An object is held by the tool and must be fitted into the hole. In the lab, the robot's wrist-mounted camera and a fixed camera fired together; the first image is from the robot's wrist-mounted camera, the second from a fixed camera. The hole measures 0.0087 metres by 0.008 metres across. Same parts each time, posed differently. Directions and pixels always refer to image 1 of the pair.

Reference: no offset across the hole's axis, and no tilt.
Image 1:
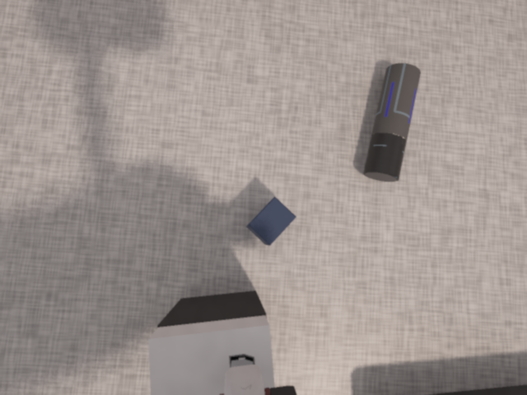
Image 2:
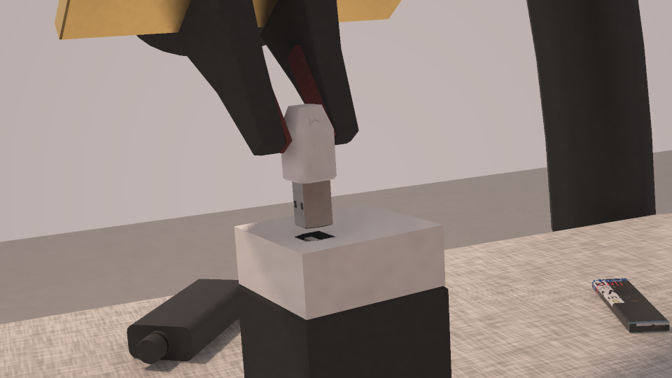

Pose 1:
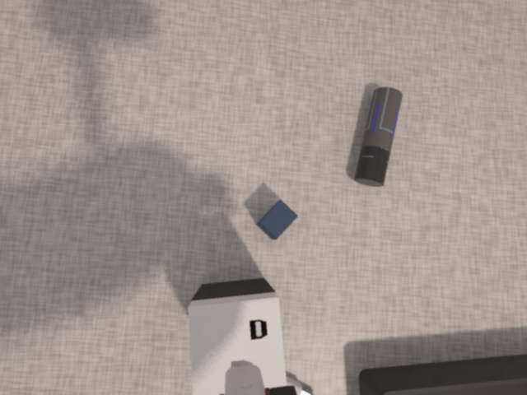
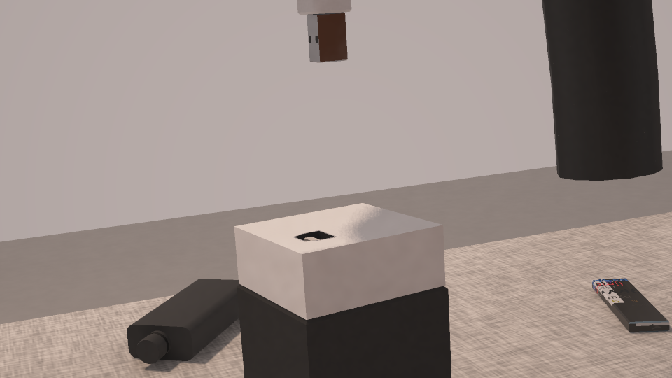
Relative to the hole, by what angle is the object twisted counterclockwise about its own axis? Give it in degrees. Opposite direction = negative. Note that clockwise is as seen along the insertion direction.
-1
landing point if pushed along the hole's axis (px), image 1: (239, 337)

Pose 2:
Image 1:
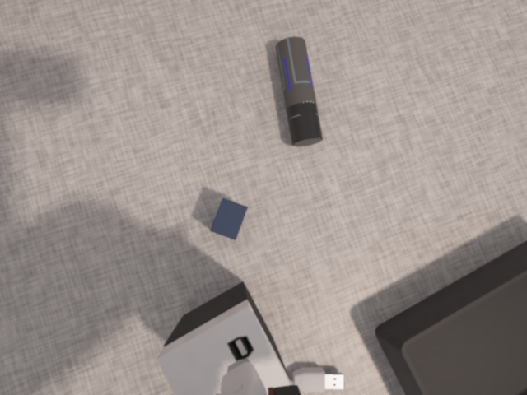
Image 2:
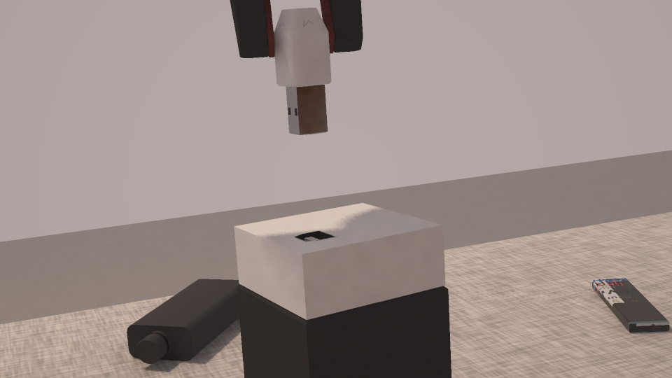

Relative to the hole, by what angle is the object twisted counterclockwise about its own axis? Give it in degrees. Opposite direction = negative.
0
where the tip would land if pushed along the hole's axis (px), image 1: (240, 347)

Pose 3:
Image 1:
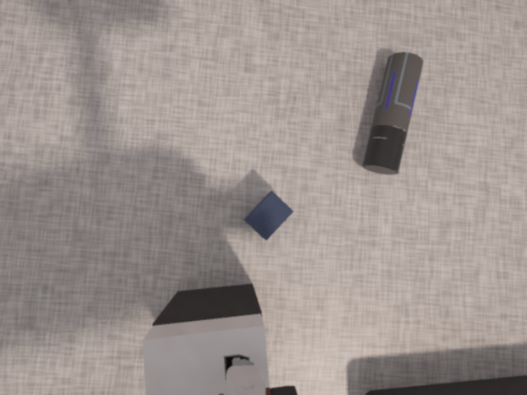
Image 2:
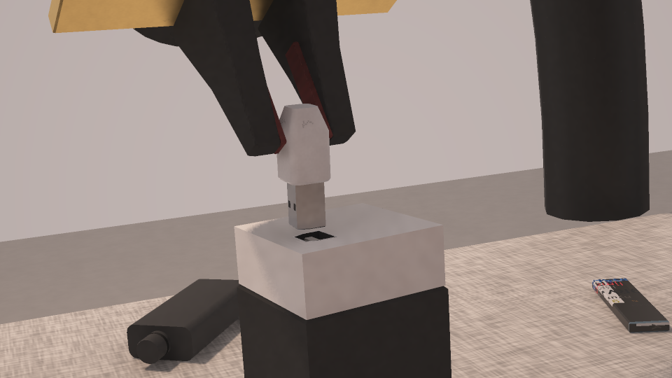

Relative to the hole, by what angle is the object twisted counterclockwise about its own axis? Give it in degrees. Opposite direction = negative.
-6
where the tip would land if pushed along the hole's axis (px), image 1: (242, 367)

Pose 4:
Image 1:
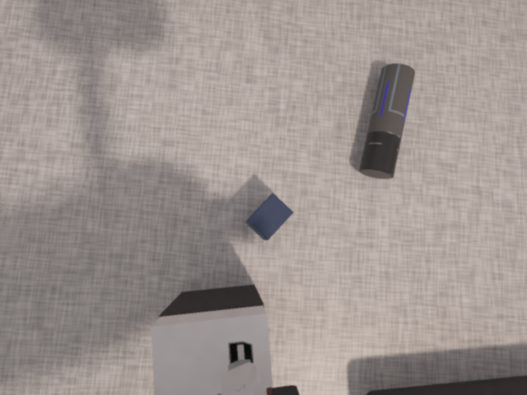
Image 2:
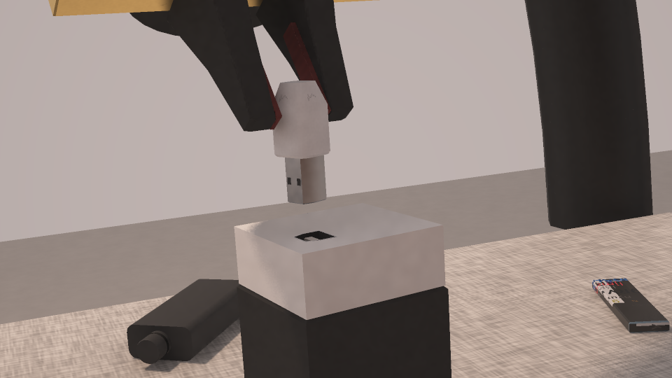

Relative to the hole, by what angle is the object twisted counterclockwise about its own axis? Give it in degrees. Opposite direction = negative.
16
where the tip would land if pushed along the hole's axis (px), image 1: (241, 362)
